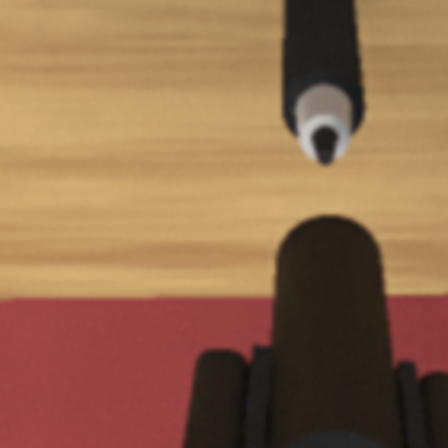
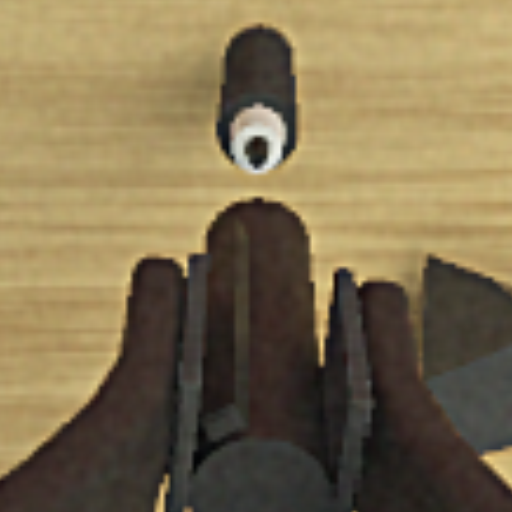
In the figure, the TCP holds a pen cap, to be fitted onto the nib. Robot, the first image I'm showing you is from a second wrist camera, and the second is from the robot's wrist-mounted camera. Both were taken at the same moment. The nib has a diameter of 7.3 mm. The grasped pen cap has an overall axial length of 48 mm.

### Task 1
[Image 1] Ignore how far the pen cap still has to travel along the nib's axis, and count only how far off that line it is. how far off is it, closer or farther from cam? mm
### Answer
closer, 2 mm

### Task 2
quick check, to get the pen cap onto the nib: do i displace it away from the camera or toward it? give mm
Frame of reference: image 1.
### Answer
away from the camera, 2 mm

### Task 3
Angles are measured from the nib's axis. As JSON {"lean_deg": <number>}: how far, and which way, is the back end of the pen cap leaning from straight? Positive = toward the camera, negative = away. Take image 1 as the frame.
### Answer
{"lean_deg": 7}

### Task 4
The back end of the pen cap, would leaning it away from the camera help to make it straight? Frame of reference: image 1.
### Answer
Yes

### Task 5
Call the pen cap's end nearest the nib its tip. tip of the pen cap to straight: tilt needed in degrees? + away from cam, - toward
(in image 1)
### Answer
-7°
